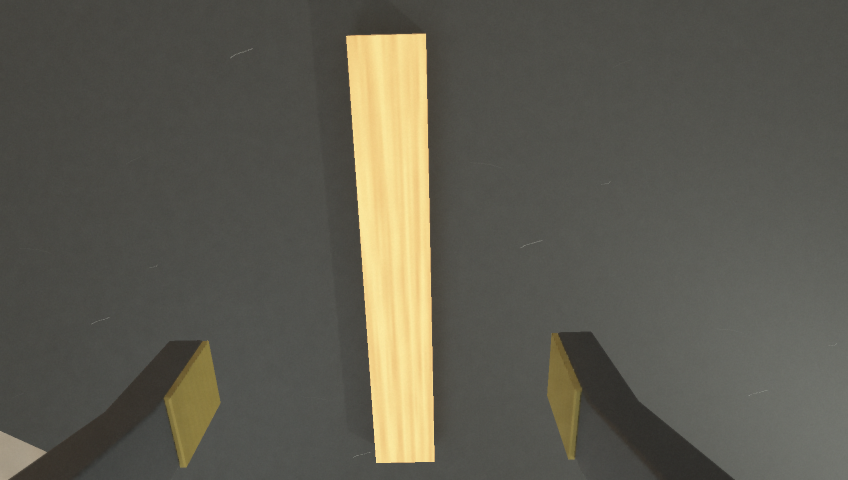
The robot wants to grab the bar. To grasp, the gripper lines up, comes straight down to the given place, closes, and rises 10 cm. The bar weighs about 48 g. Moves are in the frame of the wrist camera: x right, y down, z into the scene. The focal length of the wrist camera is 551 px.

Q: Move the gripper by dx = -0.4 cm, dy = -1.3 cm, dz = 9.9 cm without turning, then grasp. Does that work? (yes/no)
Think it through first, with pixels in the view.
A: Open fingertips: (291, 289) and (489, 284)
Their height above the table: 2.0 cm
Way in: clear.
Between the pads: nothing. They close 0.8 cm short of it.
Answer: no

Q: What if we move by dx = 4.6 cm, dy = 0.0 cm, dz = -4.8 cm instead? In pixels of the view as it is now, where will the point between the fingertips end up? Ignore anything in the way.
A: (621, 432)

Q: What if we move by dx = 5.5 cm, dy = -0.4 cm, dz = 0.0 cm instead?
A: (588, 355)
